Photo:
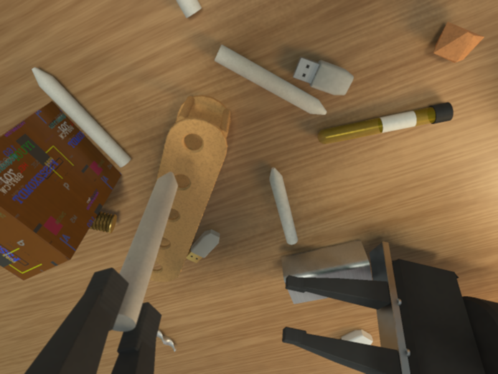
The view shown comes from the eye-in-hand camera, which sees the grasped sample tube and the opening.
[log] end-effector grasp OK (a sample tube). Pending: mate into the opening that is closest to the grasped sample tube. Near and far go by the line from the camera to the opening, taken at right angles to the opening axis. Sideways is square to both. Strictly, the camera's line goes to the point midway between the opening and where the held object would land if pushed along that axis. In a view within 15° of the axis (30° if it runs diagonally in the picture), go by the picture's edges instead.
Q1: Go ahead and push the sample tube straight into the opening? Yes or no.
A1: No. Shift the sample tube 5.4 mm to the right and 2.5 mm toward the viewer. Then slide it straight in.
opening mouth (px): (192,143)
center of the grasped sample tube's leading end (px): (170,173)
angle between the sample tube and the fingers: 0.0 degrees
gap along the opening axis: 31.4 mm
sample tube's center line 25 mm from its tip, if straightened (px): (158,206)
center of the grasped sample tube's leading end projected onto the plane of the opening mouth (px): (182,143)
